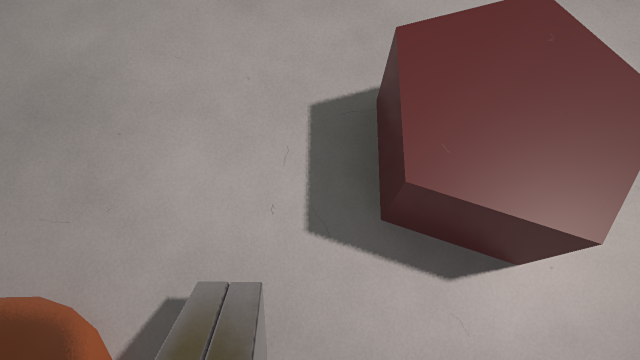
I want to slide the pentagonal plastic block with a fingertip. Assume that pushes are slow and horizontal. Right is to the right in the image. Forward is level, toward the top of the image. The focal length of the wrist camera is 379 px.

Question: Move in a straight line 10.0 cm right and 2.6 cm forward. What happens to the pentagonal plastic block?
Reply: It slides, and turns counterclockwise by about 30° (seen from above).
